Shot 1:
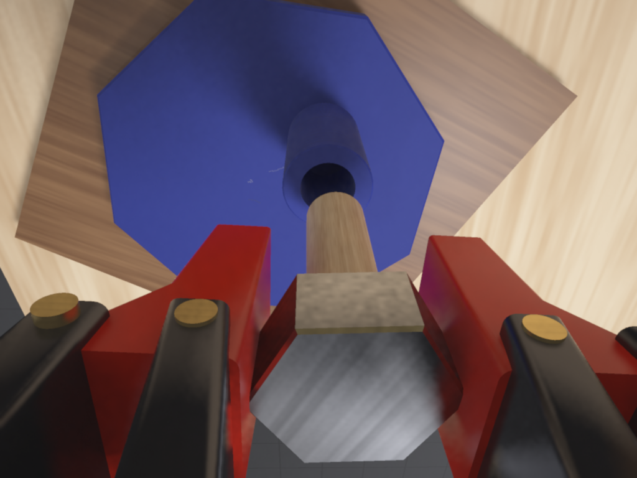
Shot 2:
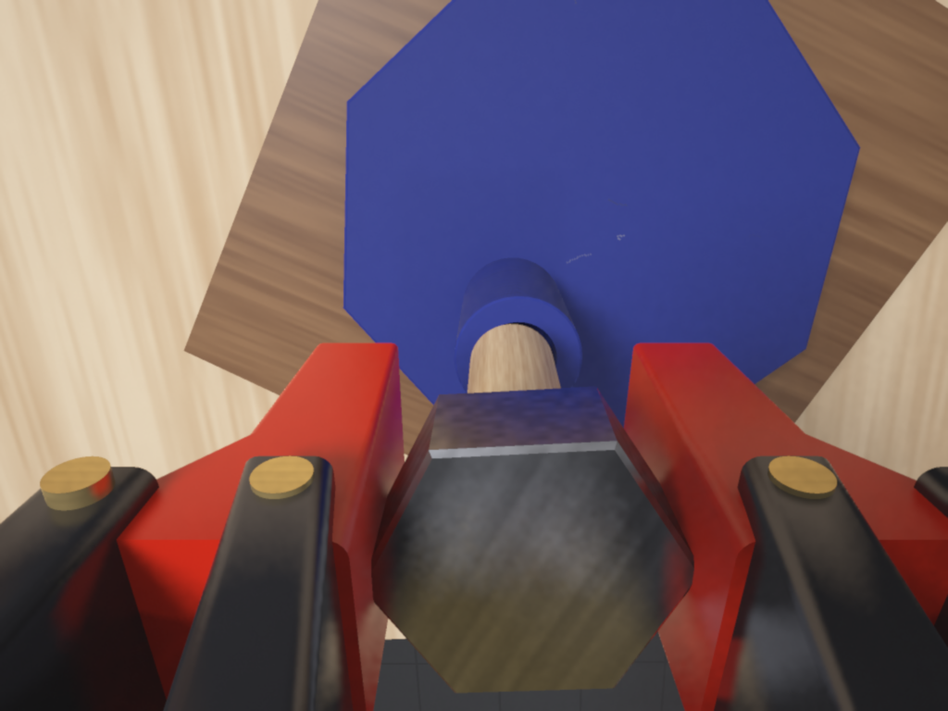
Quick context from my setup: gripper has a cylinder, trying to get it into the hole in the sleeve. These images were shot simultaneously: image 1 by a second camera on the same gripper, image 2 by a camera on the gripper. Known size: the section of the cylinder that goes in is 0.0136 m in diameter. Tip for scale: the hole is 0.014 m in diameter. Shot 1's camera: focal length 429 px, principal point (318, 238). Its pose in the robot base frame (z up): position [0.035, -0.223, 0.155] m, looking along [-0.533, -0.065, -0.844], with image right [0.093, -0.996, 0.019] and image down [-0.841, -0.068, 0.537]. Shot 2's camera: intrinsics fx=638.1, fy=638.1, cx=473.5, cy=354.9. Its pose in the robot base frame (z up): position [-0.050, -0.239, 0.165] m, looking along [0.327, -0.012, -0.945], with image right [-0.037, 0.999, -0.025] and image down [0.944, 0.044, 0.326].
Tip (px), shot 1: (335, 218)
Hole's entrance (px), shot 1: (327, 188)
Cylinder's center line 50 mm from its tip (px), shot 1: (355, 390)
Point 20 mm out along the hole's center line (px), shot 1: (331, 229)
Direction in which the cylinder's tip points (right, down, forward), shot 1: [-0.02, -0.51, 0.86]
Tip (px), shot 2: (511, 363)
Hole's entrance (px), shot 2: (518, 359)
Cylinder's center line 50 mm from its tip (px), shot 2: (527, 565)
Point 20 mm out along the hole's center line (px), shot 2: (523, 403)
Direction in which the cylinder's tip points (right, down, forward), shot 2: [0.03, -0.35, 0.94]
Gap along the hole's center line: 10.0 mm
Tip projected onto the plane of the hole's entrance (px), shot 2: (509, 344)
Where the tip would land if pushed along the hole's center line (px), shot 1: (333, 198)
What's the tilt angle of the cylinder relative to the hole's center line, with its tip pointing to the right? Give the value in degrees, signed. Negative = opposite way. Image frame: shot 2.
0.2
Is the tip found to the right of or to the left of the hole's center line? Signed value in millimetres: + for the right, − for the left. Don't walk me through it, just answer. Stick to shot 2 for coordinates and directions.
-1.2
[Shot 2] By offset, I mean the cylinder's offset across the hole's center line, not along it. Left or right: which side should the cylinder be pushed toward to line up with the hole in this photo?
right
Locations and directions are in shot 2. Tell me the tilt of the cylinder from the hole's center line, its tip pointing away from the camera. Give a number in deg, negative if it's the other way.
-1.6
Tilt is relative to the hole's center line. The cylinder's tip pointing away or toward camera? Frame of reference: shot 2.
toward
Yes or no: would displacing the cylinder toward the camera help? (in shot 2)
No
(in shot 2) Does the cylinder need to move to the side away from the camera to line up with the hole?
Yes
